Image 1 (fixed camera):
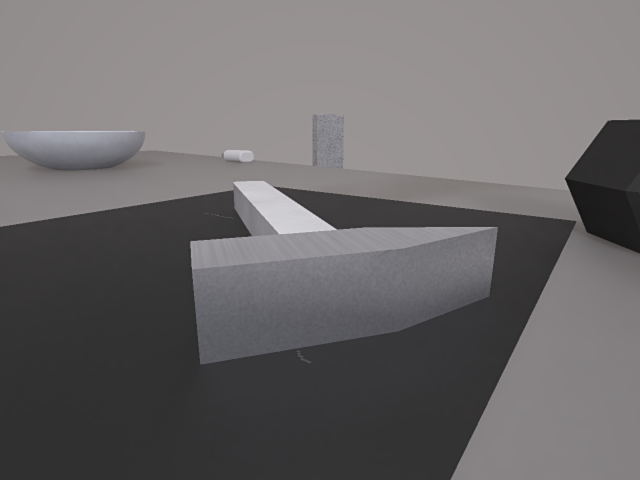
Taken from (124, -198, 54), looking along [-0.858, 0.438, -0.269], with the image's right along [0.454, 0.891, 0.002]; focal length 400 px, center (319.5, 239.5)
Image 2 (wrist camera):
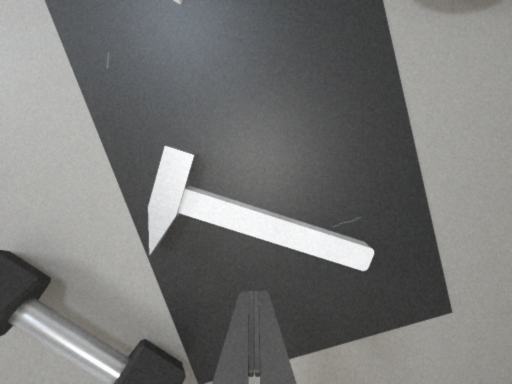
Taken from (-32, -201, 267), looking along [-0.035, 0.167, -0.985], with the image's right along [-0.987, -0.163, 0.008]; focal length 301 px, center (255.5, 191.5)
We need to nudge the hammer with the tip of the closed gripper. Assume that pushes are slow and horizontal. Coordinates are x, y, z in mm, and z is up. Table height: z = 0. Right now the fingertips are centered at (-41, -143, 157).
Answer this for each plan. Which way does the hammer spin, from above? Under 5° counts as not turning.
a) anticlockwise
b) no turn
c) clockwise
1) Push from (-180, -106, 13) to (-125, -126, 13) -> b
